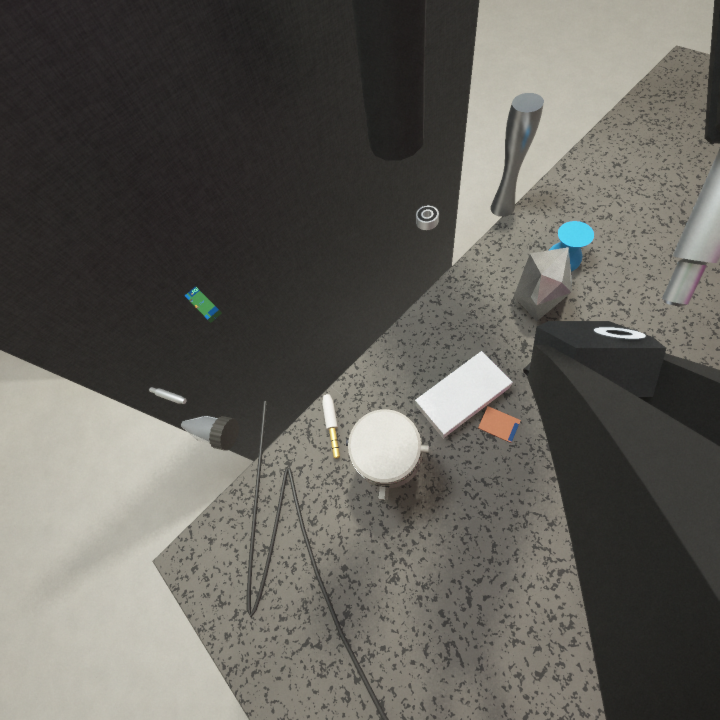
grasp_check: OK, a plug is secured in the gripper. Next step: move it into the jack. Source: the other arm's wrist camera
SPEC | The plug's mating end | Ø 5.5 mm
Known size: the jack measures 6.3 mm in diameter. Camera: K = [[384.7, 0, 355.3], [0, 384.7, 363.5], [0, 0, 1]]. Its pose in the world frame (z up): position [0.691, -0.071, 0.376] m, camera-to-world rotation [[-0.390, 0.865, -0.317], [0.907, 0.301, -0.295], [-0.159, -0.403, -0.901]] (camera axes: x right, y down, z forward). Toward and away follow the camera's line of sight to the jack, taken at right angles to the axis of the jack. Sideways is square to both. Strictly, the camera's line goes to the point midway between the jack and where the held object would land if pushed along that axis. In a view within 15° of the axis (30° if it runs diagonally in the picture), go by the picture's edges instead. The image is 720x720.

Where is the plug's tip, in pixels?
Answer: [673, 304]
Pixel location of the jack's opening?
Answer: [619, 332]
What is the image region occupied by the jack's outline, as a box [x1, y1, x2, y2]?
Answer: [605, 329, 632, 335]
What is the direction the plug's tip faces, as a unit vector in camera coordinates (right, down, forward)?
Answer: [-0.12, 0.91, 0.40]
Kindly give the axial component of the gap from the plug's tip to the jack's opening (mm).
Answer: 8.8 mm
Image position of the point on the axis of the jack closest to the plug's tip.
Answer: [626, 300]
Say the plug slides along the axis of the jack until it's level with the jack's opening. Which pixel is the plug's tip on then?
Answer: [664, 338]
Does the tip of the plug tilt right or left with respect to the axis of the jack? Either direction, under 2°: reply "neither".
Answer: left
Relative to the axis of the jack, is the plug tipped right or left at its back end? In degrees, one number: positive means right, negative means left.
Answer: 8
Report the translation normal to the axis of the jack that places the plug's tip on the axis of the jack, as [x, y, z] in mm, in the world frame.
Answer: [-0.1, -9.4, -2.7]
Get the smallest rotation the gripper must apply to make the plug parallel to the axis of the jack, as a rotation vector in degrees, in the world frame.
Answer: [6, -1, 6]
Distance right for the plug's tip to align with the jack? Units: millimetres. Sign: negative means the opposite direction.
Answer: -9.7
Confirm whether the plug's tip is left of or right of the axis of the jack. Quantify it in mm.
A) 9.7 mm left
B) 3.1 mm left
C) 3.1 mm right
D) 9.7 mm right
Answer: D
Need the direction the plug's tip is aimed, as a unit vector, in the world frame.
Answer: [0.71, 0.05, -0.71]
